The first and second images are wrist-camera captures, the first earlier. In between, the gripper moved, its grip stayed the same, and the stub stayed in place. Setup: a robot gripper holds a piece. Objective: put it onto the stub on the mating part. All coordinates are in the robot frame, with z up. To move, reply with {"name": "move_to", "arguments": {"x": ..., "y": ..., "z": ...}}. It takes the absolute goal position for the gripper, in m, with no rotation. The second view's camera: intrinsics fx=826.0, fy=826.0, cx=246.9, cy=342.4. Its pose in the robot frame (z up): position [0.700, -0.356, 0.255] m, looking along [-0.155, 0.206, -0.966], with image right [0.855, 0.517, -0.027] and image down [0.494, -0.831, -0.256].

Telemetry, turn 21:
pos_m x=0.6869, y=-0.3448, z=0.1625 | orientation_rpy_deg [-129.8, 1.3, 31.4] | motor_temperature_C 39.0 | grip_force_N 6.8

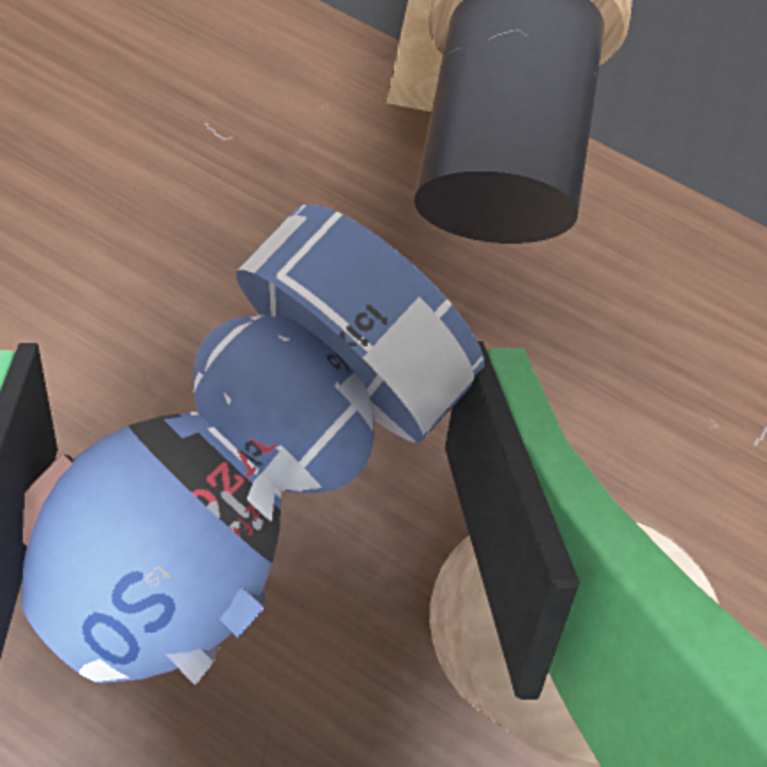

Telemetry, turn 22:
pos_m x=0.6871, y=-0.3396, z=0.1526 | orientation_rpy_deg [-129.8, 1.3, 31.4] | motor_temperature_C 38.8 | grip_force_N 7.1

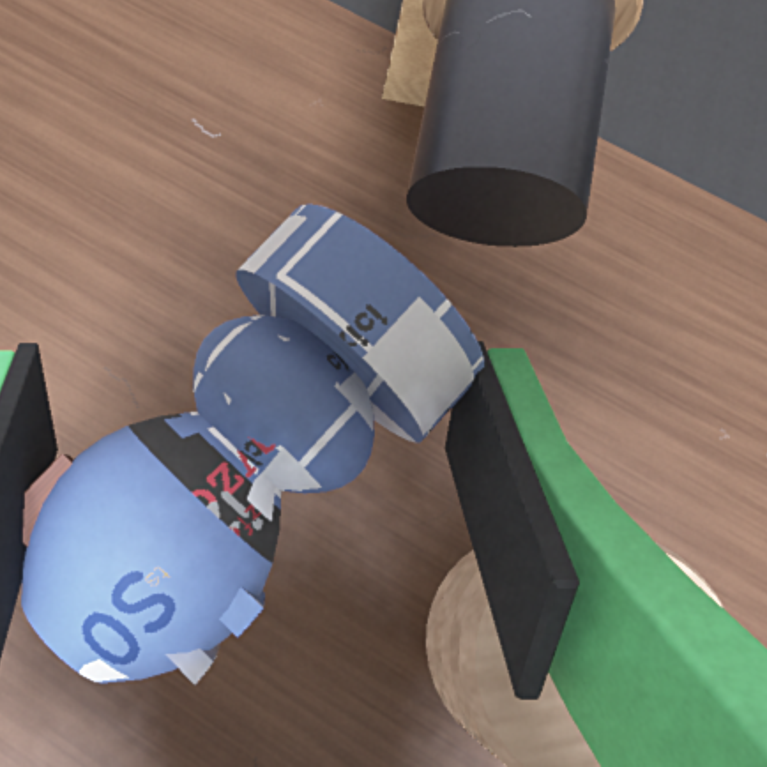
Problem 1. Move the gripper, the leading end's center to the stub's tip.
{"name": "move_to", "arguments": {"x": 0.6934, "y": -0.3232, "z": 0.1525}}

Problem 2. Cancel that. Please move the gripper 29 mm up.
{"name": "move_to", "arguments": {"x": 0.6871, "y": -0.3396, "z": 0.1816}}

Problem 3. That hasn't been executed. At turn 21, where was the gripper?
x=0.6869, y=-0.3448, z=0.1625

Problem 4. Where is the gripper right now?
x=0.6871, y=-0.3396, z=0.1526

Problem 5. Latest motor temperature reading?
38.8 C
